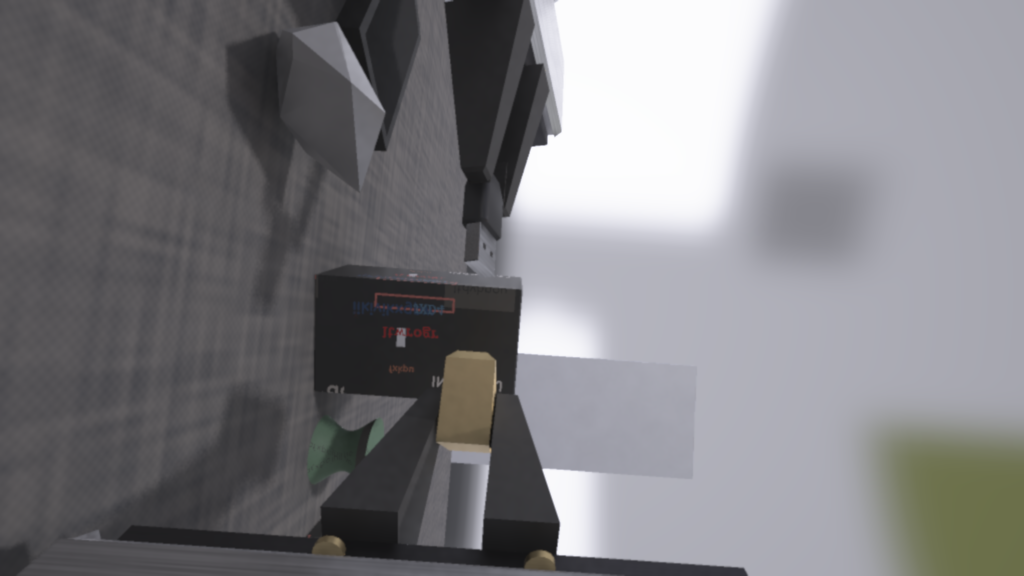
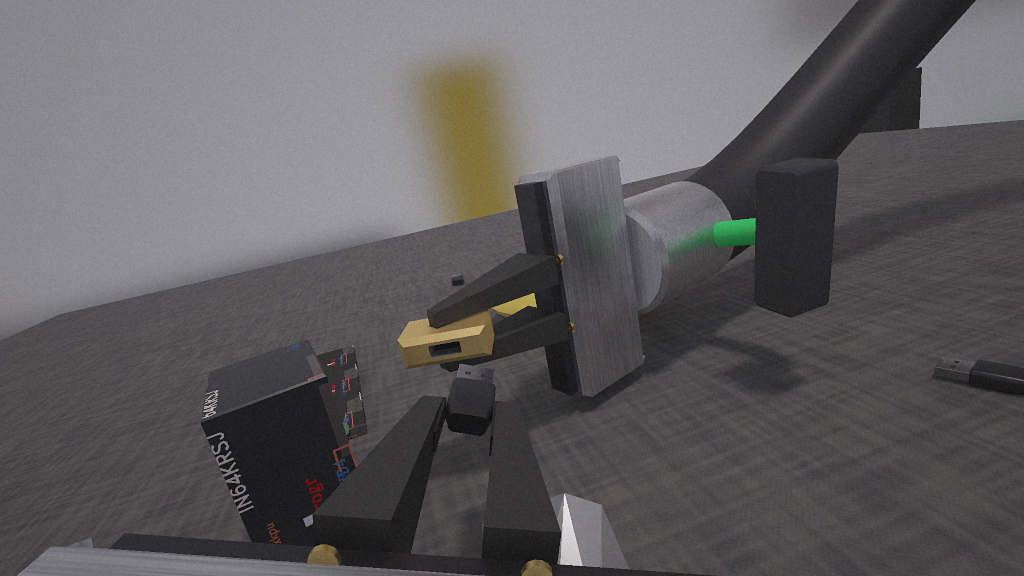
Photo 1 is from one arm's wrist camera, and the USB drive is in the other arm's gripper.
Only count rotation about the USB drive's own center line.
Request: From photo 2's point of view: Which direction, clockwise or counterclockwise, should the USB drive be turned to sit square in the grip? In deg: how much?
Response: counterclockwise, 6°

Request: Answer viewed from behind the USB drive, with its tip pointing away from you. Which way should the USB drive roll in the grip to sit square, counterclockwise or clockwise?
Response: counterclockwise

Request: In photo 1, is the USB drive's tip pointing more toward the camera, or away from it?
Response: toward

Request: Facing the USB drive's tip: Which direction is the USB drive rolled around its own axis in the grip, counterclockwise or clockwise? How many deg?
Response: counterclockwise, 6°
